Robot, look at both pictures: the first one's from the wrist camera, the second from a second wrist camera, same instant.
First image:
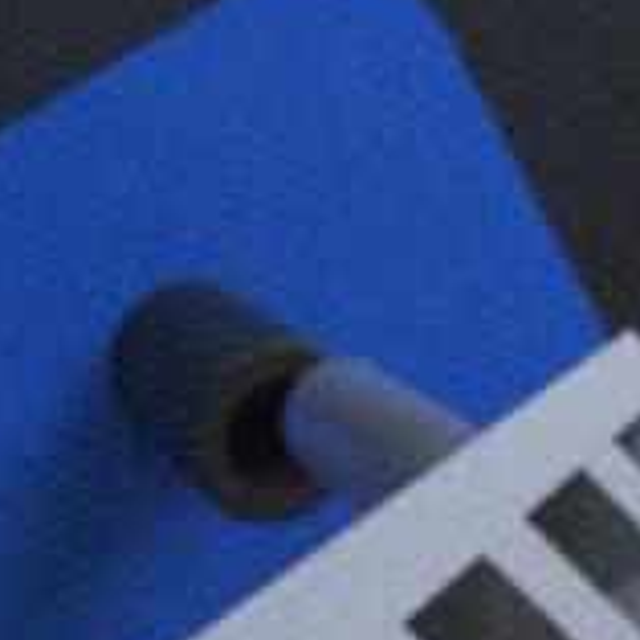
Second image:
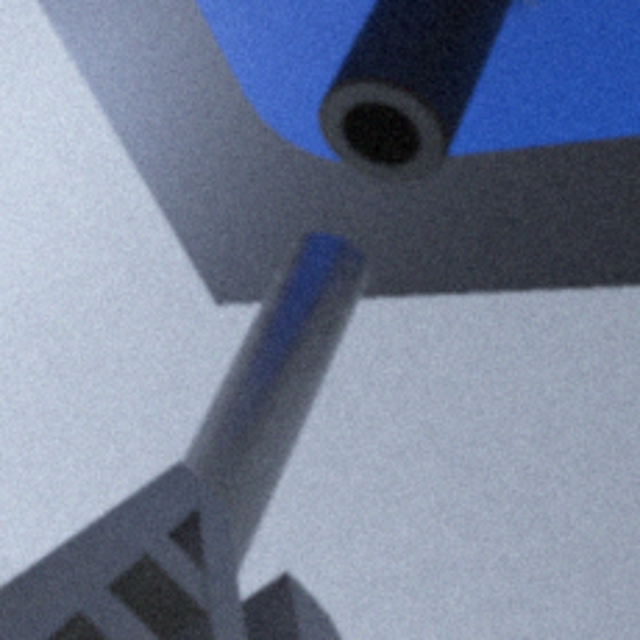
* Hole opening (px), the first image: (279, 434)
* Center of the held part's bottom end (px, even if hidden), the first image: (336, 414)
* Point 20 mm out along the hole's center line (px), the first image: (387, 522)
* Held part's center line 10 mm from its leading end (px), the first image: (395, 457)
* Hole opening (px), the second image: (380, 134)
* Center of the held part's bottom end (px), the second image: (332, 257)
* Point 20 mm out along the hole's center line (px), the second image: (297, 307)
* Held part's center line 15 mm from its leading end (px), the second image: (263, 402)
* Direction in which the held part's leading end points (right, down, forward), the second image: [0.40, -0.61, 0.68]
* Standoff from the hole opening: 11 mm
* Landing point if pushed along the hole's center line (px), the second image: (375, 166)
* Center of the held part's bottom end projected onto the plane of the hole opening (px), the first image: (280, 374)

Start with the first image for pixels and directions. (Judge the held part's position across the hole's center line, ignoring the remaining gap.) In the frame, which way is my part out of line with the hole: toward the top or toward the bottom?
top

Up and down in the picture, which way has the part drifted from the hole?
Up

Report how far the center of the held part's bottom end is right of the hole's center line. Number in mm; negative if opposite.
0
